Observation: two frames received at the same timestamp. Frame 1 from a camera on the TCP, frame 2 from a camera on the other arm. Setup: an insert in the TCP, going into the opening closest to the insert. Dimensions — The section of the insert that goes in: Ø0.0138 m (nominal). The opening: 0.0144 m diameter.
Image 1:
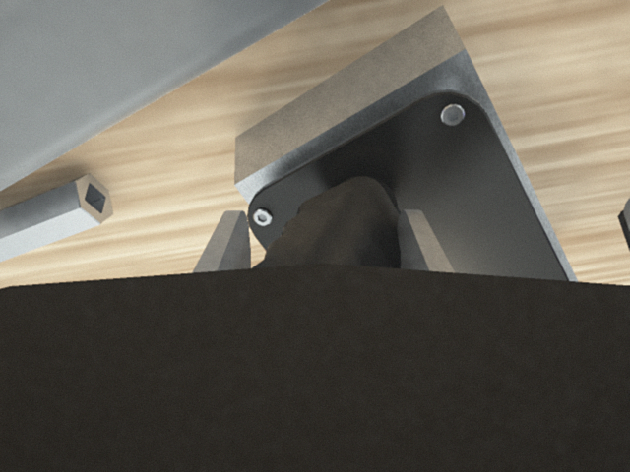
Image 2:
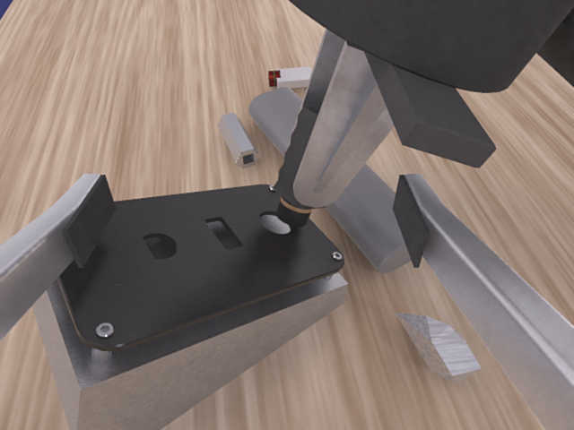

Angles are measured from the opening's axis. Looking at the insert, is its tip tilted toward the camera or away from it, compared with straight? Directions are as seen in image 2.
toward
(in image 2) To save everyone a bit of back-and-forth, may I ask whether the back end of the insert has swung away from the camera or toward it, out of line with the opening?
Away
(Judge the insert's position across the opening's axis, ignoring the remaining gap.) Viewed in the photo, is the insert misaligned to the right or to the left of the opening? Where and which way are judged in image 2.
Right
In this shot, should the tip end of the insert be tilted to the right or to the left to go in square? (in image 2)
It should be tilted to the left.
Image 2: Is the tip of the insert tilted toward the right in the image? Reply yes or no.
yes
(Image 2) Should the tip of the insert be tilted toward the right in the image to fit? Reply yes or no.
no
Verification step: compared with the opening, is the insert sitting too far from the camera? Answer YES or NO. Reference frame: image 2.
YES
